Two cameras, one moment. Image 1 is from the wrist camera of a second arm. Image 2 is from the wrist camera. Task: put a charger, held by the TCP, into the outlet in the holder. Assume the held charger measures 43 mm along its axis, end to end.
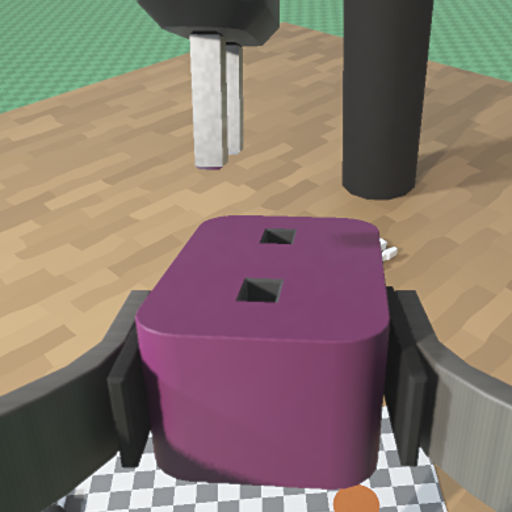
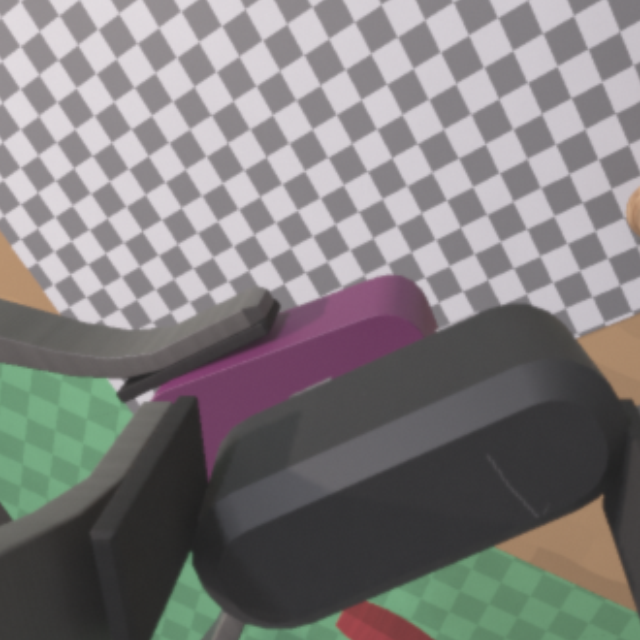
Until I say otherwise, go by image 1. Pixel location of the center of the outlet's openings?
(270, 259)
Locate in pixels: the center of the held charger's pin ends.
(222, 159)
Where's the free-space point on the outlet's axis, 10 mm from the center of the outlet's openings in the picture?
(269, 193)
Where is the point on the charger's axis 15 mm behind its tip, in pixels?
(220, 60)
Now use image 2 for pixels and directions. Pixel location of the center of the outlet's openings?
(311, 433)
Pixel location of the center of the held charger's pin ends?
(389, 365)
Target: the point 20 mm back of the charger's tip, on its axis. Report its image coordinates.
(397, 422)
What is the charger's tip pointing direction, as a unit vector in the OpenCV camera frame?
[-0.10, -0.44, 0.89]
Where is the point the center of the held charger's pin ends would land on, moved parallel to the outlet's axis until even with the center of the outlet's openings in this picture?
(392, 338)
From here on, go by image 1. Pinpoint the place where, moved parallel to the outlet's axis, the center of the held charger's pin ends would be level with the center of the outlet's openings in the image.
(226, 222)
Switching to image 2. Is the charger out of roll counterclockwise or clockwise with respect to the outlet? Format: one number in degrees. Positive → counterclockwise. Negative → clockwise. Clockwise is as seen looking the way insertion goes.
3
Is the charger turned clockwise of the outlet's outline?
No.
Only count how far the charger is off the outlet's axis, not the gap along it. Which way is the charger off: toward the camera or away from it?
Toward the camera, 18.1 mm.
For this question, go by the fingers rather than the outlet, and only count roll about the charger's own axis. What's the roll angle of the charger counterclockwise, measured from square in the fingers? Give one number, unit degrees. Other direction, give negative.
24
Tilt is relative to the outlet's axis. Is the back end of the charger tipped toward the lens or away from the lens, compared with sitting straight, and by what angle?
Toward the lens, 3°
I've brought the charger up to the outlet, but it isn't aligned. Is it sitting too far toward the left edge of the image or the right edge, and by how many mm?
The right edge, 8.9 mm
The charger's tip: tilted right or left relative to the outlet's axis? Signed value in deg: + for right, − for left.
-5
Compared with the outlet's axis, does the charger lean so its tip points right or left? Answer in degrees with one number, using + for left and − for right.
5
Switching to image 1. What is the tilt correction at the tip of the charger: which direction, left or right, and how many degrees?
Right, 2°
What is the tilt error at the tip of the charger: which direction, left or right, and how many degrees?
Left, 2°
